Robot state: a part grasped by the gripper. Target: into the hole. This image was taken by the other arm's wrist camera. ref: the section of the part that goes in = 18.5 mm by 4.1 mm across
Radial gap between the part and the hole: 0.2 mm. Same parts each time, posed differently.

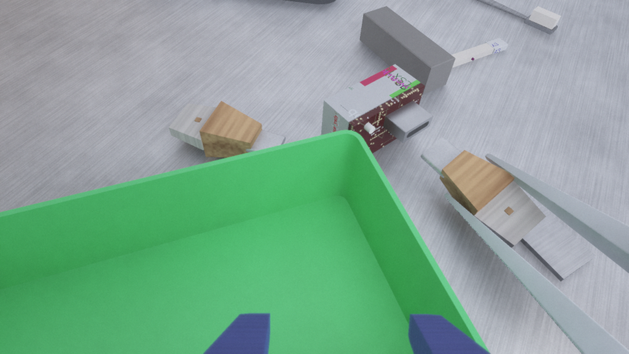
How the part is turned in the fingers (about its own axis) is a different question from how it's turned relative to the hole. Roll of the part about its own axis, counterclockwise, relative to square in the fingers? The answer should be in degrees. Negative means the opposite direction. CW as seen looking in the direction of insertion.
-15
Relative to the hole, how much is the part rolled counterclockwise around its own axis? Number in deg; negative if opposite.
19
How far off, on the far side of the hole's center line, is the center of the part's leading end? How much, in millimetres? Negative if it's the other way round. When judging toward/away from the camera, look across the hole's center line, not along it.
4.6
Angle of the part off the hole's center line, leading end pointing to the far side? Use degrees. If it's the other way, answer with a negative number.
-4
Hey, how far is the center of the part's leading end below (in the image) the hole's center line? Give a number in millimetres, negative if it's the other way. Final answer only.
2.8
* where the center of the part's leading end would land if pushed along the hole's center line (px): (417, 134)
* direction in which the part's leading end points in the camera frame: [-0.62, -0.68, 0.40]

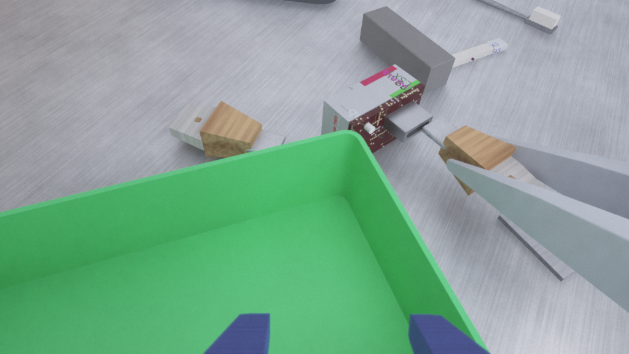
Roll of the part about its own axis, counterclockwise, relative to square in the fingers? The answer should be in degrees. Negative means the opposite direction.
-3
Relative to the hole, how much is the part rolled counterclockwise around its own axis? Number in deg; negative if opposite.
-3
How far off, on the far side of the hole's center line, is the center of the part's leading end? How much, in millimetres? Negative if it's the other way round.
6.5
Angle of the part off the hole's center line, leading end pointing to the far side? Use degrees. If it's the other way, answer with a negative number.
1
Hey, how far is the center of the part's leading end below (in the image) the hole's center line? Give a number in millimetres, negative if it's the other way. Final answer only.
-7.4
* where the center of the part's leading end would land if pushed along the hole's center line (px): (429, 121)
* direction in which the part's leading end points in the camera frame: [-0.60, -0.64, 0.48]

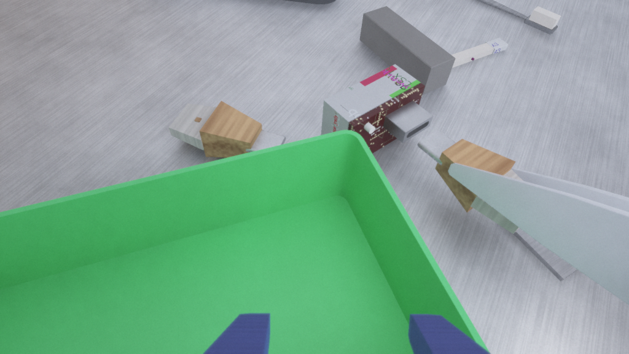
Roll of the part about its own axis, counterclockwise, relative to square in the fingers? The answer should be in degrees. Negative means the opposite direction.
31
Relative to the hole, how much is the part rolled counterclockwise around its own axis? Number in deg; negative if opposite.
0
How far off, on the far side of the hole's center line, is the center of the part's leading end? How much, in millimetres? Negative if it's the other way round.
0.1
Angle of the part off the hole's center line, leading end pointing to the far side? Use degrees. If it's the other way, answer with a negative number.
0
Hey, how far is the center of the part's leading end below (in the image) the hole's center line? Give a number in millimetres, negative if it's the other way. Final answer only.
0.0
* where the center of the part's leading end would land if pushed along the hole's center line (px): (418, 129)
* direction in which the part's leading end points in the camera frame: [-0.61, -0.63, 0.47]

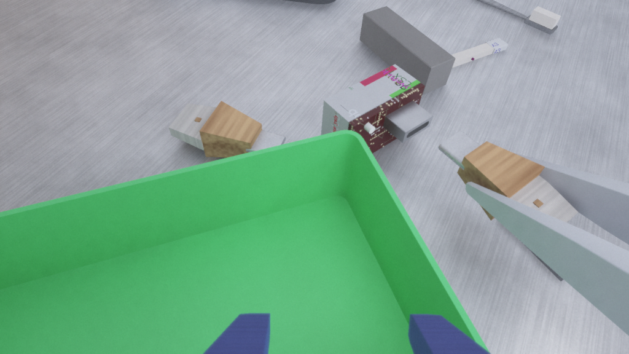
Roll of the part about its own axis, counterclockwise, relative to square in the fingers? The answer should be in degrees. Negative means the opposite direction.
0
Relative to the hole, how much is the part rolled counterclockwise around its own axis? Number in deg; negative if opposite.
4
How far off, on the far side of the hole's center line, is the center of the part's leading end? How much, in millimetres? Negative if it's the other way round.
-6.8
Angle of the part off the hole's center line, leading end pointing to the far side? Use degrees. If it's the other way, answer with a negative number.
1
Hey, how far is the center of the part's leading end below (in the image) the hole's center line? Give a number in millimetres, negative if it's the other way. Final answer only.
-6.4
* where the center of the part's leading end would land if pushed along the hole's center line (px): (421, 117)
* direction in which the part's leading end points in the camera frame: [-0.59, -0.65, 0.48]

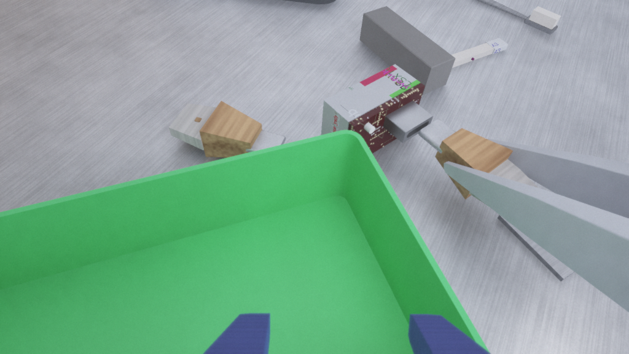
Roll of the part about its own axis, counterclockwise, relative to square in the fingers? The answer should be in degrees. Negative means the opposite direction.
0
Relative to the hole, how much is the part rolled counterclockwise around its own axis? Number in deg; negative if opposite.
0
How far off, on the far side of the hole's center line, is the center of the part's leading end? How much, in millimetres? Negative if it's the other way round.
5.6
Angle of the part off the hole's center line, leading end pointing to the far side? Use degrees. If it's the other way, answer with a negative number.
-1
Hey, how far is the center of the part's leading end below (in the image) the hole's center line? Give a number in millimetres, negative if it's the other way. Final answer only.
-5.1
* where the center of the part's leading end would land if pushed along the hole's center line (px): (426, 124)
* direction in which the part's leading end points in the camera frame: [-0.61, -0.65, 0.45]

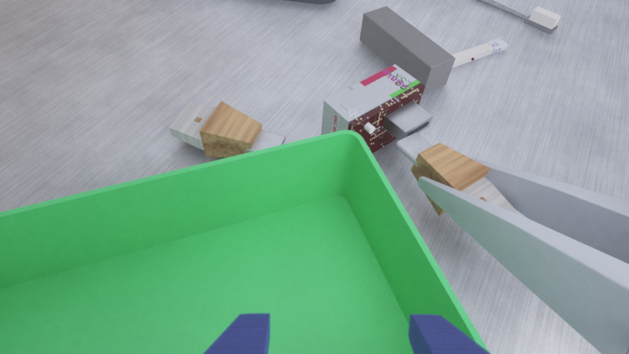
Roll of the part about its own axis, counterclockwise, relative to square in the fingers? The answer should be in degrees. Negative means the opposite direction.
0
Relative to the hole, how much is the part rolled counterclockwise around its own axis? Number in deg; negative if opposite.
-6
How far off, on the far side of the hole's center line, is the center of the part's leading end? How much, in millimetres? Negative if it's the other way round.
-7.3
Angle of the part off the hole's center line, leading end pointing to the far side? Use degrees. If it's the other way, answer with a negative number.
1
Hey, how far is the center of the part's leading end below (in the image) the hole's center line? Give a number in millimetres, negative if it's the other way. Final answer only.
8.4
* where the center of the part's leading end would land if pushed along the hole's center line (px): (404, 137)
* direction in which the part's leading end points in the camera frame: [-0.58, -0.67, 0.47]

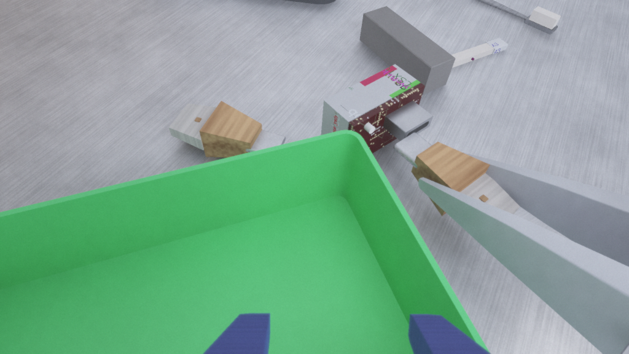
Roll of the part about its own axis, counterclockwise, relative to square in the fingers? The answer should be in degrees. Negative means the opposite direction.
1
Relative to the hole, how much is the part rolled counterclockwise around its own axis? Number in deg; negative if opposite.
1
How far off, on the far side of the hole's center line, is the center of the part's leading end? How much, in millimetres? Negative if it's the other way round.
-7.5
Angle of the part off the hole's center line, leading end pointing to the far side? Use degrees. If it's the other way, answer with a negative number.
0
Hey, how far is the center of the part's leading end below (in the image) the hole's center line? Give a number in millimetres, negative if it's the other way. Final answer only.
9.6
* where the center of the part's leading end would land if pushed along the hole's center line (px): (403, 139)
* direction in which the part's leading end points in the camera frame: [-0.61, -0.63, 0.47]

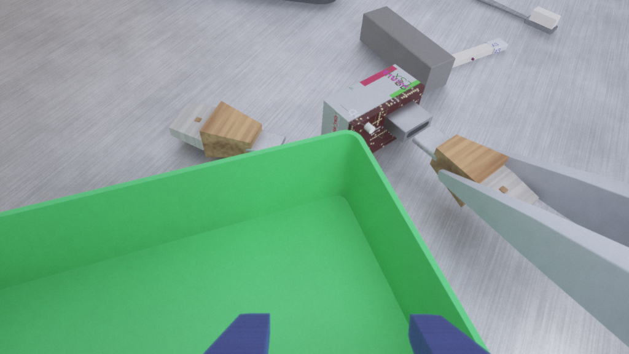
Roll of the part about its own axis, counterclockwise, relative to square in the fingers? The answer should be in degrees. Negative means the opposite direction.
0
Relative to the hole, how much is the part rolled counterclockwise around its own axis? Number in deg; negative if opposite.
0
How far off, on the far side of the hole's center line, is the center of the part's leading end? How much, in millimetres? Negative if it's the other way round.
0.0
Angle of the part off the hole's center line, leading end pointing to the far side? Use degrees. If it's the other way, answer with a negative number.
0
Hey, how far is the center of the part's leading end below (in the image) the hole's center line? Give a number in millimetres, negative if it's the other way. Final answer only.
0.0
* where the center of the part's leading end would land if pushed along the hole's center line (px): (418, 129)
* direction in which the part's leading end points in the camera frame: [-0.61, -0.63, 0.47]
